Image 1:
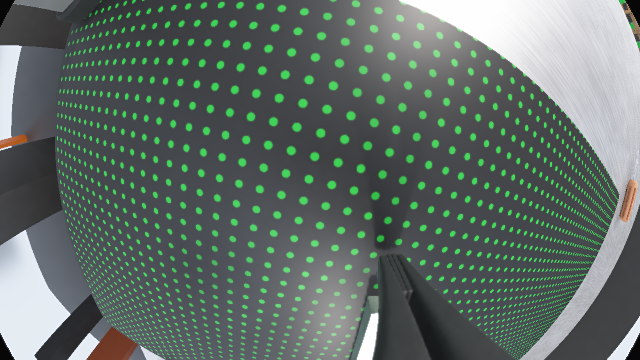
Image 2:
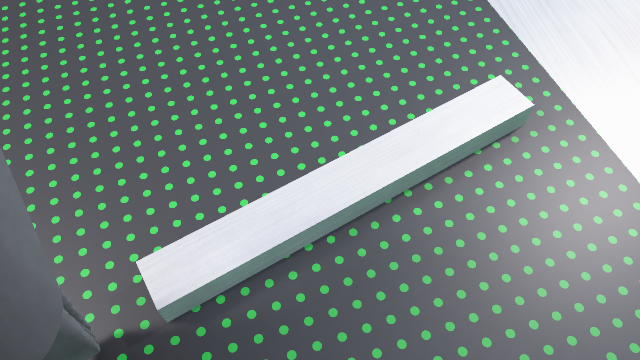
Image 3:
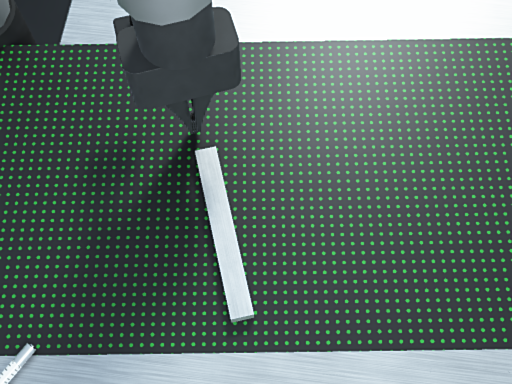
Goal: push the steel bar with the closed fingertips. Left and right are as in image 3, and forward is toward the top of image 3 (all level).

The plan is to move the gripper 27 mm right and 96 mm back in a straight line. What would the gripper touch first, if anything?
The steel bar
